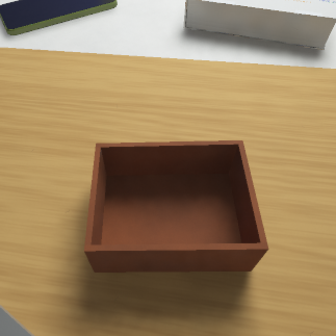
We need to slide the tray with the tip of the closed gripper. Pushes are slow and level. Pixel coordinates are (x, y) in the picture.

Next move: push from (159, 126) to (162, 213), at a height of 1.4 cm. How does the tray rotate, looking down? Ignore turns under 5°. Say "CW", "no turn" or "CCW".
CCW
